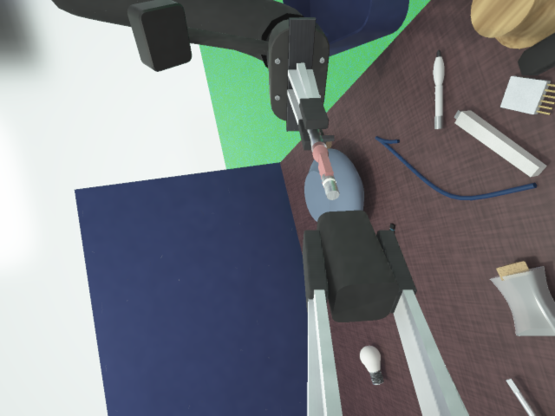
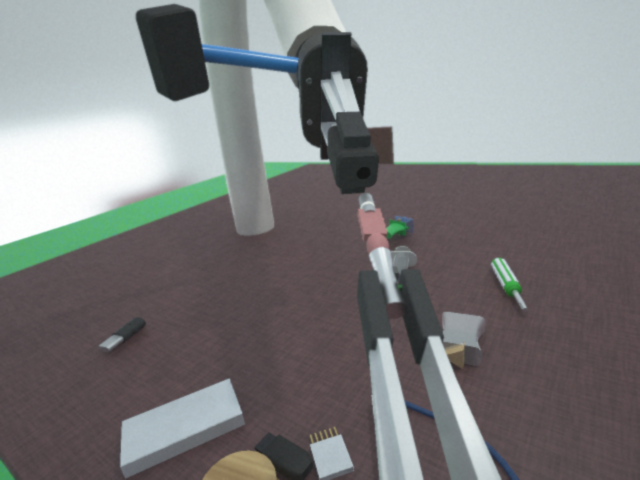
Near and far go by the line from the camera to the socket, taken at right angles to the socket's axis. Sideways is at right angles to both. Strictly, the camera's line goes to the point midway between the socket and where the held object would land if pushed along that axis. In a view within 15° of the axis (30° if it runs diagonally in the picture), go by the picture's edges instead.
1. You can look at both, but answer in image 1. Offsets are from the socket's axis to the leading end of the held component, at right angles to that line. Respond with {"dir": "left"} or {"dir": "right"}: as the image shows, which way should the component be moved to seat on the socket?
{"dir": "left"}
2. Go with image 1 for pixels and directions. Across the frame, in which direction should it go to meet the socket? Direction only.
left
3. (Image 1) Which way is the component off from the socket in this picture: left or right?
right
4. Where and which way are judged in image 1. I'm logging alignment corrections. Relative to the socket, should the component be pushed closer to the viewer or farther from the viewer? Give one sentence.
It should be pushed farther from the viewer.
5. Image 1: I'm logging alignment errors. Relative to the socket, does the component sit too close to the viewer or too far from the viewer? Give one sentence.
It sits too close to the viewer.
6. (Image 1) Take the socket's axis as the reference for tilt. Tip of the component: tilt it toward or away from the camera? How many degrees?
Toward, 3°
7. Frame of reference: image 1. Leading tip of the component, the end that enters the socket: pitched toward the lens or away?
Away
